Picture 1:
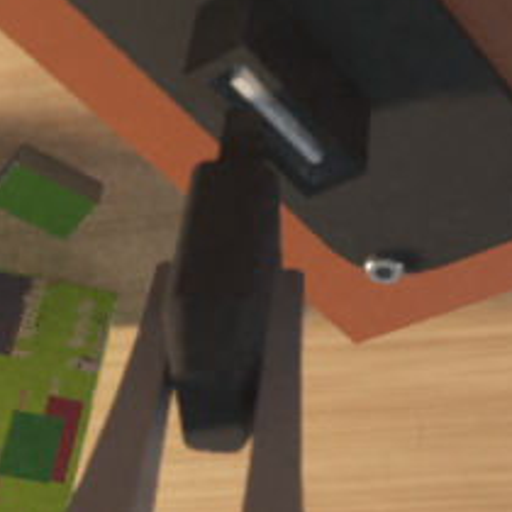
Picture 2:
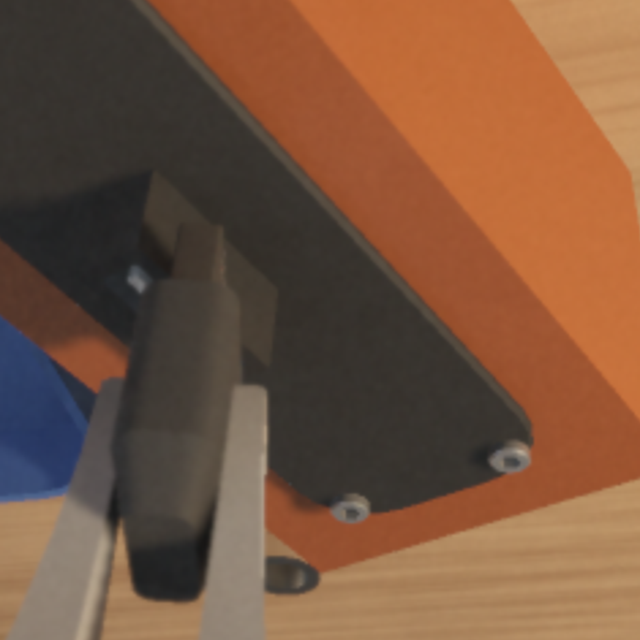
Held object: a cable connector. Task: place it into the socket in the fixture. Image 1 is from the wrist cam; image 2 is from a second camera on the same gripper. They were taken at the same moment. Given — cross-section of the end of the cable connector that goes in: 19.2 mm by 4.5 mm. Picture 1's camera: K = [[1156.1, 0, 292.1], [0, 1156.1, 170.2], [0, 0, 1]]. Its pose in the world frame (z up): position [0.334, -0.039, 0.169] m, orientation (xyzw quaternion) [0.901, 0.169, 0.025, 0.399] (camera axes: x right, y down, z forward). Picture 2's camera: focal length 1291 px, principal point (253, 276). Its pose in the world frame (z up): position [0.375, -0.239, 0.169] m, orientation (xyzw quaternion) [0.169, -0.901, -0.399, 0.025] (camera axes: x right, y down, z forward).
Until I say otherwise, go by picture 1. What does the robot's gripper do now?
Twist the cable connector 36° anticlockwise, as seen from its tail end. Shift the cable connector 2.6 mm to the right and 7.2 mm nearer to the camera. Then slide it straight in.

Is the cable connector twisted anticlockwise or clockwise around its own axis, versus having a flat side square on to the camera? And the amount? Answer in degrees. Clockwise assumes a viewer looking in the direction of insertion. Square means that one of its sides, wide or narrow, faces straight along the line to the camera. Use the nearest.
9° anticlockwise
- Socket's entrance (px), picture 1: (277, 127)
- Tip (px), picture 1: (248, 166)
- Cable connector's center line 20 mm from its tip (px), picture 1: (227, 302)
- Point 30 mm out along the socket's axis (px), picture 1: (247, 345)
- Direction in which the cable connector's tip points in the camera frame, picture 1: [0.09, -0.73, 0.68]
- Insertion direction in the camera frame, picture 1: [0.09, -0.73, 0.68]
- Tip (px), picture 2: (205, 285)
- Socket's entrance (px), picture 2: (176, 324)
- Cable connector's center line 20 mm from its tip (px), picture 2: (181, 436)
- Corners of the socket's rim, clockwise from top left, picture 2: (100, 280), (135, 263), (246, 365), (213, 378)
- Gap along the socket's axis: 0.1 mm
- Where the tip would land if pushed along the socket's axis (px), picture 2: (205, 284)
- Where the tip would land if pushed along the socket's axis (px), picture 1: (248, 165)

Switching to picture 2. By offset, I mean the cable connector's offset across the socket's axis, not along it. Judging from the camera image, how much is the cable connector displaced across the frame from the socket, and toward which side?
2.5 mm toward the right
